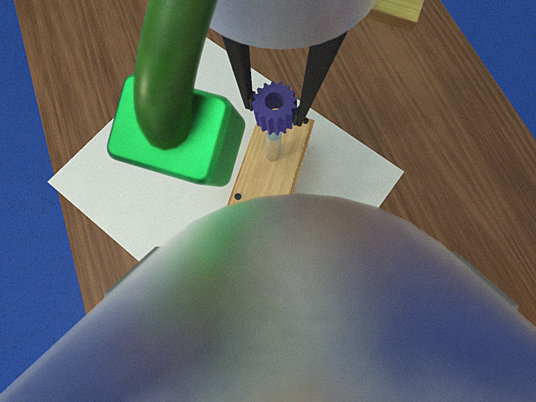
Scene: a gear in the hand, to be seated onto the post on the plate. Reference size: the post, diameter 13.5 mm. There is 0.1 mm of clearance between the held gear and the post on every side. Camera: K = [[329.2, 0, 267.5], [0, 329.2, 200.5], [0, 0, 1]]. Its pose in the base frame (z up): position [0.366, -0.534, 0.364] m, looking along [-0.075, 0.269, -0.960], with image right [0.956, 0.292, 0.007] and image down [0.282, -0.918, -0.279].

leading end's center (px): (276, 116)
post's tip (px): (274, 133)
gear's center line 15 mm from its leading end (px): (274, 106)
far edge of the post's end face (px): (274, 126)
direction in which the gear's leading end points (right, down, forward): [0.07, 0.23, 0.97]
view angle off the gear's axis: 28°
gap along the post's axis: 28 mm
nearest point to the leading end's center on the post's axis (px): (275, 116)
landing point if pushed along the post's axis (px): (275, 133)

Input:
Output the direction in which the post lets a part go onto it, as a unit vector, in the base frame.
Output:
[0.00, 0.00, -1.00]

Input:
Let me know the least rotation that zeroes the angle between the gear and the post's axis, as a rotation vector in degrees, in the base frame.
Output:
[-4, 4, 0]

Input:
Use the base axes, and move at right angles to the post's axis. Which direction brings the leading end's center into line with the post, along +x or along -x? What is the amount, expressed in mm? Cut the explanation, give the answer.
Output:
1 mm -x

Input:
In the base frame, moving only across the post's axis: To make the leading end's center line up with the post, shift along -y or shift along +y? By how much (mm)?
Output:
0 mm

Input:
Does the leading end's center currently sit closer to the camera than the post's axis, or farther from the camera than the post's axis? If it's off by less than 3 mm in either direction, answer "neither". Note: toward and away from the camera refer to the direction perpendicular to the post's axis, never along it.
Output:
neither
